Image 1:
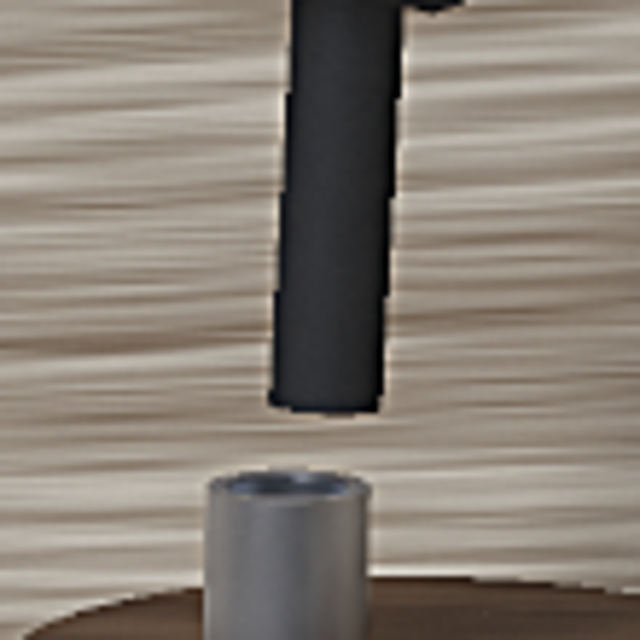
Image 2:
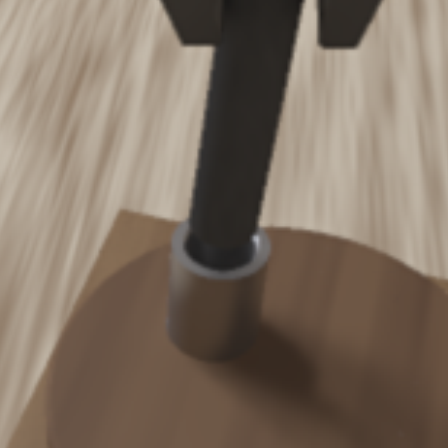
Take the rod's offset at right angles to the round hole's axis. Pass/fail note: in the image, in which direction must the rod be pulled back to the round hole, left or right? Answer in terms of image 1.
Left
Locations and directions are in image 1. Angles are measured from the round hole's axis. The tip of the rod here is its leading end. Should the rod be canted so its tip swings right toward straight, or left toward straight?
Right
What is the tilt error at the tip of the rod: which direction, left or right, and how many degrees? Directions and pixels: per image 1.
Left, 2.2°
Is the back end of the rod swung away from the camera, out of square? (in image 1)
Yes
